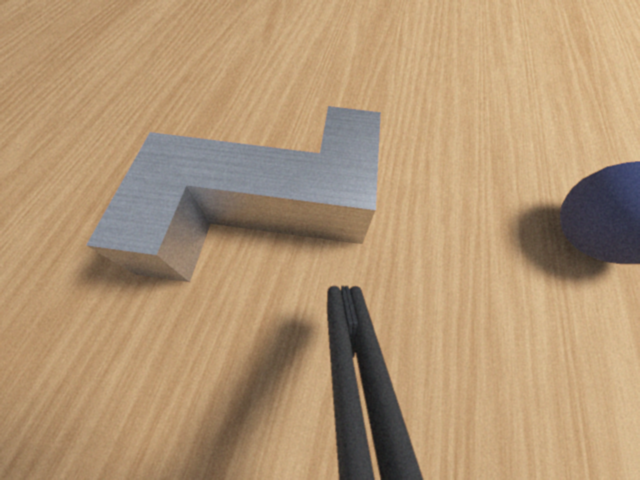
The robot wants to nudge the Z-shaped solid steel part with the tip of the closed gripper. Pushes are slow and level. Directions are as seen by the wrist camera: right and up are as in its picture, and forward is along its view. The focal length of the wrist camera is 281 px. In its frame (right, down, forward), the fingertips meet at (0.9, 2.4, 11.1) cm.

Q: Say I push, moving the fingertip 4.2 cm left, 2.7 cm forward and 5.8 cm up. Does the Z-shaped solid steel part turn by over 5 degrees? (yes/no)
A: yes

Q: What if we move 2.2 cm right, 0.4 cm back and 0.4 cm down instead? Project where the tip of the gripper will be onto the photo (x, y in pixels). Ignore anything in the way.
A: (403, 313)

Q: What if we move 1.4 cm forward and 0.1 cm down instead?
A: (341, 295)

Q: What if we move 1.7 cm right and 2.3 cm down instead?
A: (386, 359)
